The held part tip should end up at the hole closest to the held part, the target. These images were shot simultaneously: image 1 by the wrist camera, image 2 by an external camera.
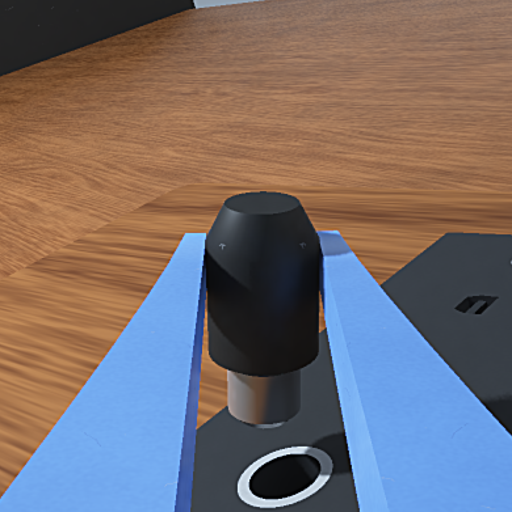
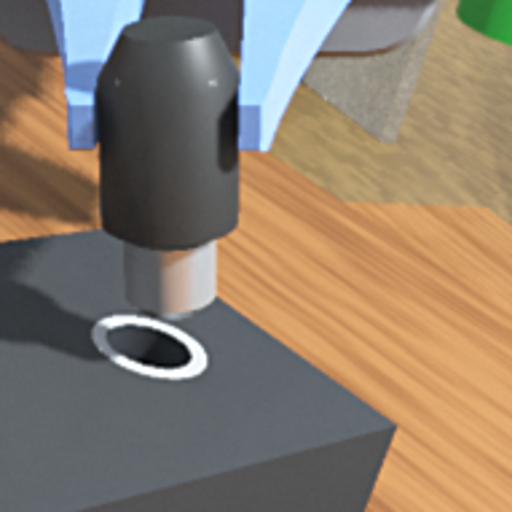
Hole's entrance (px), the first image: (284, 476)
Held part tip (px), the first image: (264, 415)
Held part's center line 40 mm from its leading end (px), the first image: (262, 218)
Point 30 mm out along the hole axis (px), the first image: (239, 338)
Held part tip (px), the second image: (169, 306)
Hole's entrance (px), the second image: (149, 346)
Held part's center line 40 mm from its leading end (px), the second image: (168, 49)
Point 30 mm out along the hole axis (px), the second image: (200, 174)
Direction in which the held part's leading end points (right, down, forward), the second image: [0.04, 0.90, 0.43]
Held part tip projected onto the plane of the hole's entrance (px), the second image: (152, 364)
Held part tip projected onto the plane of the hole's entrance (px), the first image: (279, 460)

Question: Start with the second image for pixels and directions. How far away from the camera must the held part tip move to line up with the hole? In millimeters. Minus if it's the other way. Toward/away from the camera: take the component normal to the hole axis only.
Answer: 5.8

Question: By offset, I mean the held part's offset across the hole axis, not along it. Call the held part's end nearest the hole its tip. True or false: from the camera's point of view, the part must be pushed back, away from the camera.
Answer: True
